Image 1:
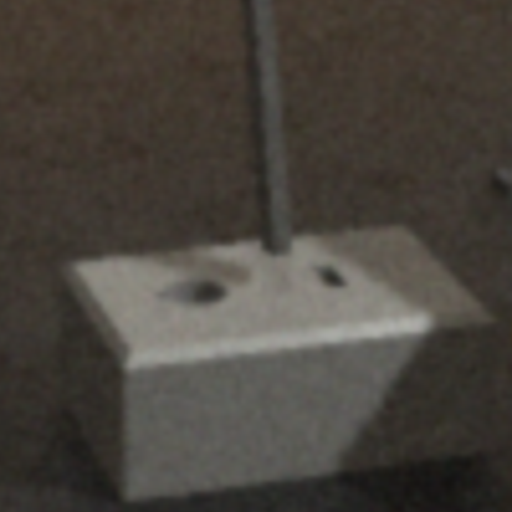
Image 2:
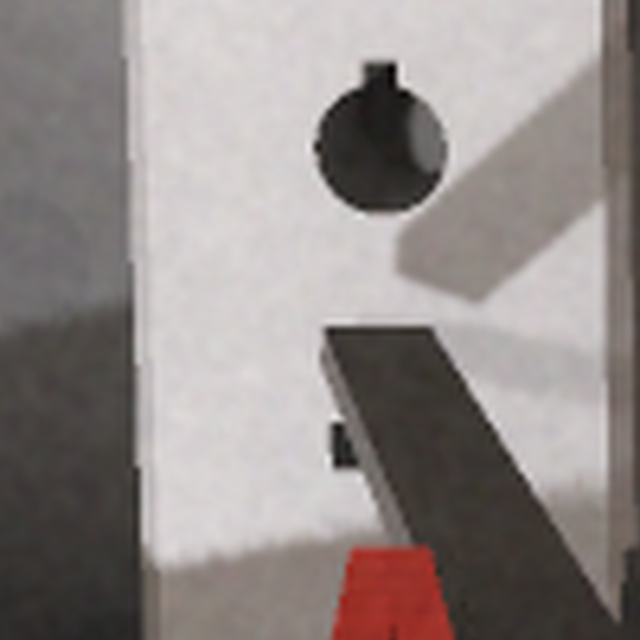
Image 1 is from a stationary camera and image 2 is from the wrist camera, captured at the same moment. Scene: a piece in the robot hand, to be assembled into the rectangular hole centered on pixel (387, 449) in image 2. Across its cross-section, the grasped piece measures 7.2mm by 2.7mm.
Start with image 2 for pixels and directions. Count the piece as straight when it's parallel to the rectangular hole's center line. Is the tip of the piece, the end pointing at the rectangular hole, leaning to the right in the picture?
No

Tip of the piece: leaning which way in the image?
Left

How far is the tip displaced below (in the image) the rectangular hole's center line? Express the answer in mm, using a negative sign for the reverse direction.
-8.2

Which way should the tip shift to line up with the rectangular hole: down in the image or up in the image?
down

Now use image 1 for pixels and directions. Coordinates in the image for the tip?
[277, 252]

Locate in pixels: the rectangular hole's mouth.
[329, 276]

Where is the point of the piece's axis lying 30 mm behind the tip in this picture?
[260, 49]

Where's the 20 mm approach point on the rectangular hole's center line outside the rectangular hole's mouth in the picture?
[331, 150]

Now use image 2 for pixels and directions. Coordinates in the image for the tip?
[376, 348]

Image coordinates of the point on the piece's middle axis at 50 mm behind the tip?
[508, 608]

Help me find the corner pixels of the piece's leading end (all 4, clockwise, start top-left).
[321, 327], [431, 327], [431, 368], [321, 368]

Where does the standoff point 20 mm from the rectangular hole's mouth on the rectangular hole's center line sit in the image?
[332, 541]

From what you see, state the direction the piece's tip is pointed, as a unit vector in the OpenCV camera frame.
[0.00, -0.08, 1.00]

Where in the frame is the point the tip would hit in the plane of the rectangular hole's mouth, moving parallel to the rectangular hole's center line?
[388, 331]

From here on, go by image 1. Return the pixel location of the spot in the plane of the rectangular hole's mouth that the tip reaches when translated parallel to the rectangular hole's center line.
[276, 281]

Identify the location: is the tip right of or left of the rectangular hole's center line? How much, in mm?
left, 7.7 mm

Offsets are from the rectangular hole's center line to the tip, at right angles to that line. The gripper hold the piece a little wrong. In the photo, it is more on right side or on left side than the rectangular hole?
Left side

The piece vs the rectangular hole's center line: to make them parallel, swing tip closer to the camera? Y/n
no

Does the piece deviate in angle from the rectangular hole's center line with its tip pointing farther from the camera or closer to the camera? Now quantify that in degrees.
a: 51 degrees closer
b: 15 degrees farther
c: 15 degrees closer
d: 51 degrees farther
c
